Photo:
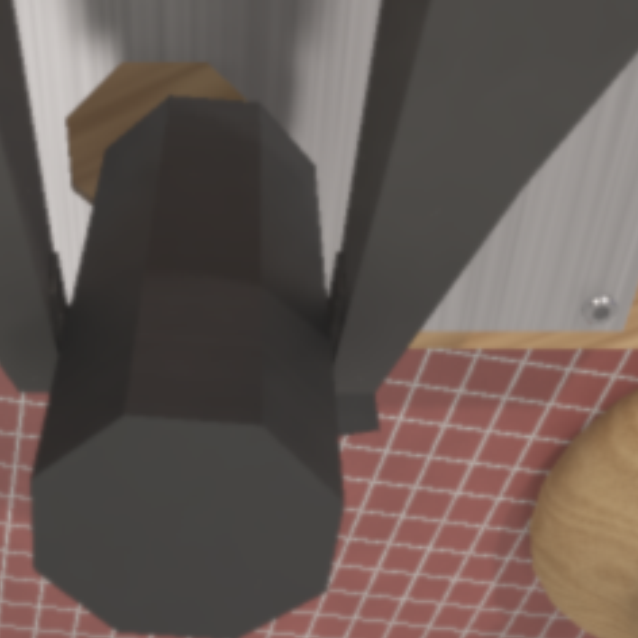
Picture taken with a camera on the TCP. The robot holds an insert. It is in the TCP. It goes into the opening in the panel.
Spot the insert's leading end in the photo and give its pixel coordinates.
(207, 196)
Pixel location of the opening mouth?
(166, 154)
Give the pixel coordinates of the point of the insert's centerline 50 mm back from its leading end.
(192, 414)
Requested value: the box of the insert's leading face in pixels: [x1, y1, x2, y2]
[104, 96, 313, 285]
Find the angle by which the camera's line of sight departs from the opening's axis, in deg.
30.7°
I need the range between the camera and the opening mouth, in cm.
18.0 cm
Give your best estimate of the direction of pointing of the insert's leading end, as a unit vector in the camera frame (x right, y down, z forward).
[0.04, -0.63, 0.78]
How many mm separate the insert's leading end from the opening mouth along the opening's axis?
13 mm
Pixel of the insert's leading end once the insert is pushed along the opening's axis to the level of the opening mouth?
(206, 151)
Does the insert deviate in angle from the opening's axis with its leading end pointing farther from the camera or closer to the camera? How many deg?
Farther, 4.3°
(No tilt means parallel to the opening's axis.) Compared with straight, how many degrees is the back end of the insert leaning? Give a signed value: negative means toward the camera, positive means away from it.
-4.3°
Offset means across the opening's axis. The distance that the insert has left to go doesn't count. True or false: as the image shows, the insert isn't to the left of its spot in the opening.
True
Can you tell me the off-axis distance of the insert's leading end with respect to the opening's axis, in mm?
6 mm
